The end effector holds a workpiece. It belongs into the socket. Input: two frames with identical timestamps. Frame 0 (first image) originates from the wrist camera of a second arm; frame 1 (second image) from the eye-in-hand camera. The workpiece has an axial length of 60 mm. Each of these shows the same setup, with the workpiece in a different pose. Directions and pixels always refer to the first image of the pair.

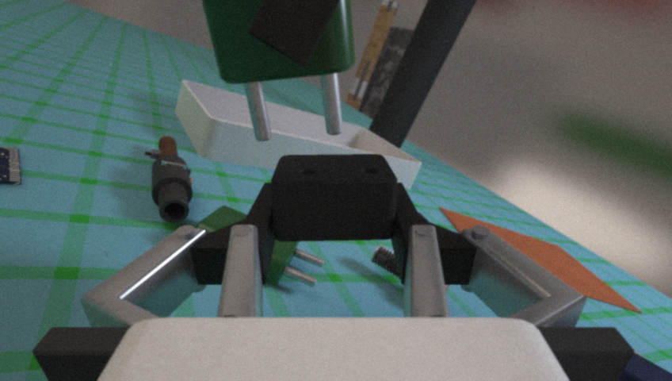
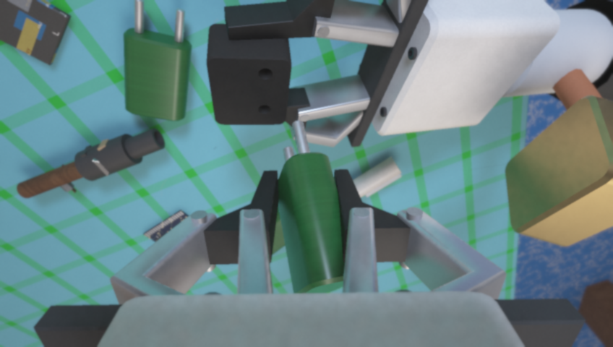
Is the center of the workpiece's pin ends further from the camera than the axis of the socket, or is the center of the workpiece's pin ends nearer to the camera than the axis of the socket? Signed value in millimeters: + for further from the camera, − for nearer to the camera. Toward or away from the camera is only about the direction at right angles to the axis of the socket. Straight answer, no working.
-11
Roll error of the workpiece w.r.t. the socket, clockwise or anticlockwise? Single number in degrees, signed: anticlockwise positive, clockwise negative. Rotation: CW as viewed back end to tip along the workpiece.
-6
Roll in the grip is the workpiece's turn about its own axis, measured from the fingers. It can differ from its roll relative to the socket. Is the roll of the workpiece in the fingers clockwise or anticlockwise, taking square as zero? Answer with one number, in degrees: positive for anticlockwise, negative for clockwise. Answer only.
-14

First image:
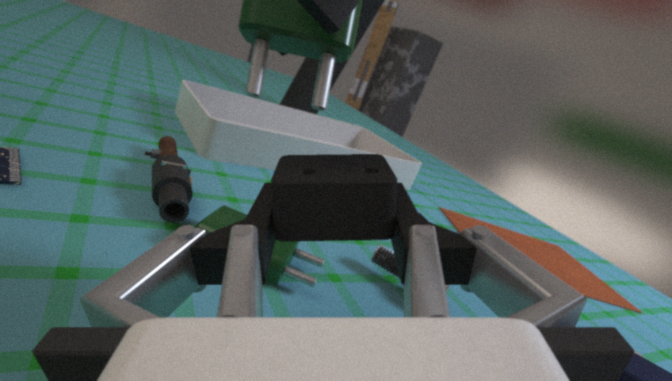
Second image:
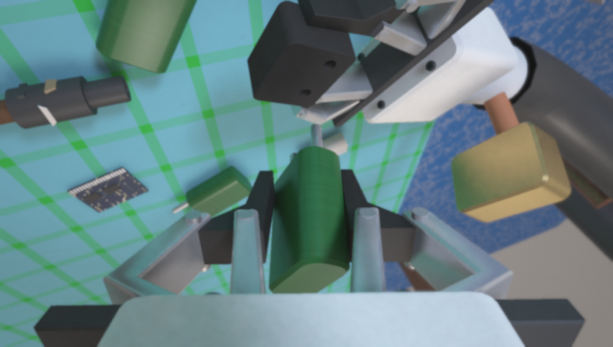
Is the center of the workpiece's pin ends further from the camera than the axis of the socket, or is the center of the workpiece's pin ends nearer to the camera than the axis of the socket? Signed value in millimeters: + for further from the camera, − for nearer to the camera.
2
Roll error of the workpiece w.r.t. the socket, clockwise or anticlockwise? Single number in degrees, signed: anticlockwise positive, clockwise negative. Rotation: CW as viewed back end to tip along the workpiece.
1
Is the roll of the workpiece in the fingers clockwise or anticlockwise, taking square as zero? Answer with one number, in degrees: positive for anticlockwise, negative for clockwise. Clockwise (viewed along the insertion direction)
-28

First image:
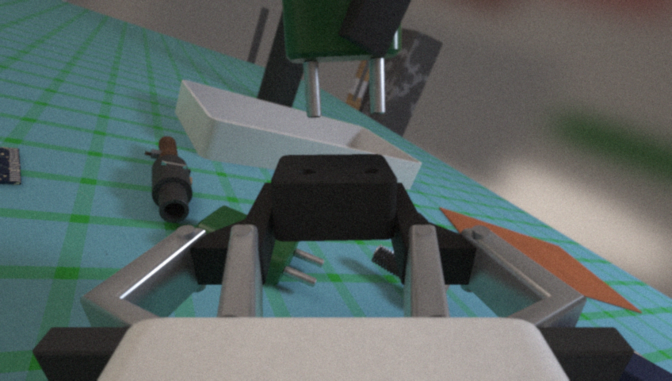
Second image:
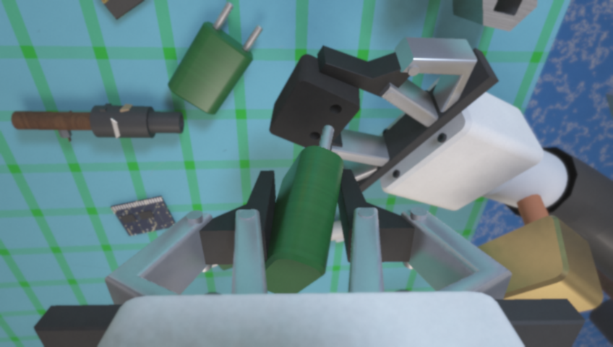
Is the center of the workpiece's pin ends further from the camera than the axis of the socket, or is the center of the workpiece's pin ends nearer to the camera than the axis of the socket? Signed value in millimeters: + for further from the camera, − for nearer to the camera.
4
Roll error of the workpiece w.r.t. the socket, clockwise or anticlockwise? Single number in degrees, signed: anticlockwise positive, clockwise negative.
4
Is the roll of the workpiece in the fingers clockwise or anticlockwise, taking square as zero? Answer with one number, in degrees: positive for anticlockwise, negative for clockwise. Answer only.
-24

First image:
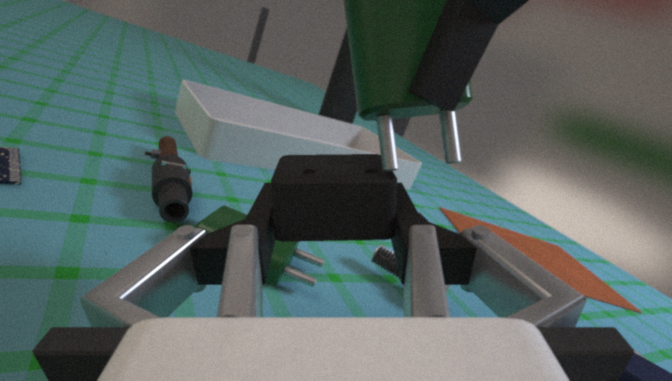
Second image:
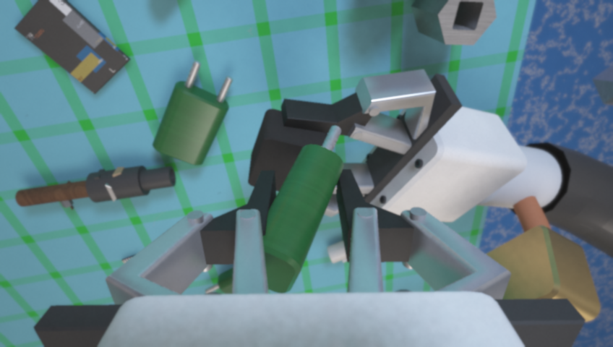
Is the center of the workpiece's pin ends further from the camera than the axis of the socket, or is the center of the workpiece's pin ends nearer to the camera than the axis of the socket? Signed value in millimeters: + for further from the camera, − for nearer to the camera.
-2
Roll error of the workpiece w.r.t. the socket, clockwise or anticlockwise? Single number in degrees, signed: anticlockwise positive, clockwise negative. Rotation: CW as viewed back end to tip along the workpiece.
8
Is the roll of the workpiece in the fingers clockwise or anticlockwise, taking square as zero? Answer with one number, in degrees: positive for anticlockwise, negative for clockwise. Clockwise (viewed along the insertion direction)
-12

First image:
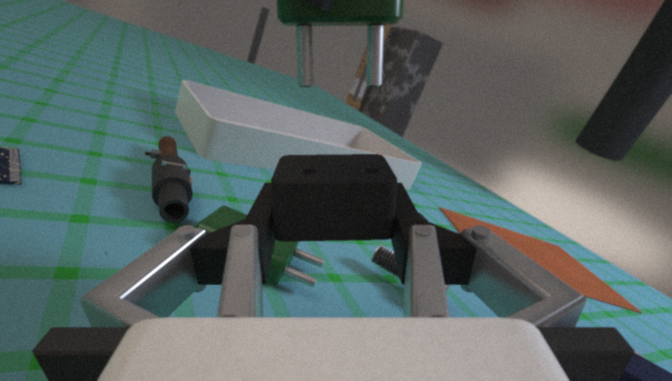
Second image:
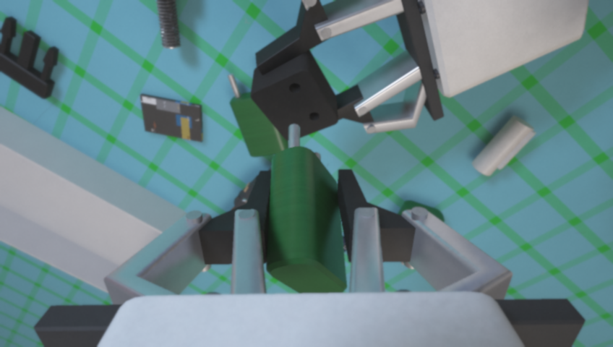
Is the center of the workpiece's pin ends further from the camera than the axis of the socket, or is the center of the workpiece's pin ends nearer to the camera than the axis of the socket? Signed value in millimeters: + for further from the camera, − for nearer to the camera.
0
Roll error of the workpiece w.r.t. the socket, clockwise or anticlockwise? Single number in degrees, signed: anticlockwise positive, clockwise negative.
0
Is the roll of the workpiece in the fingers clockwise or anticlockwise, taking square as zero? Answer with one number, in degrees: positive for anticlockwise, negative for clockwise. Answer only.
27

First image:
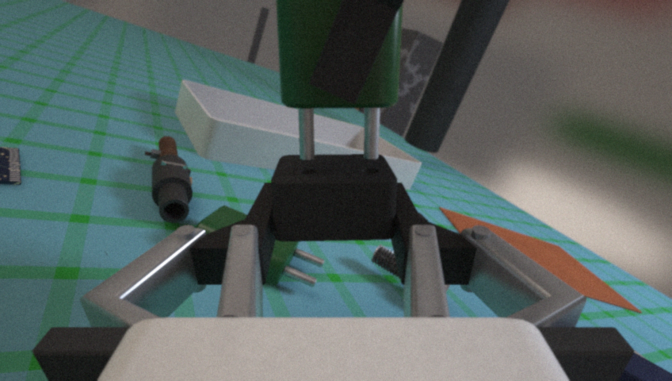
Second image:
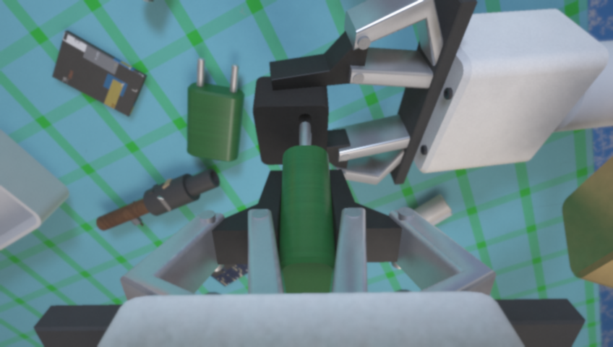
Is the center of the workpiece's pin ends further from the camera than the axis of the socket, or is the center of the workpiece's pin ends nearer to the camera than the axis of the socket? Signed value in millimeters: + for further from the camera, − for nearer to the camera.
0
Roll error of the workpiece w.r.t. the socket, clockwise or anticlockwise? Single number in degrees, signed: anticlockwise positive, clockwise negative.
0
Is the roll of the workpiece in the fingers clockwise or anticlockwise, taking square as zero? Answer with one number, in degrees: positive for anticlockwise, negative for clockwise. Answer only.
0
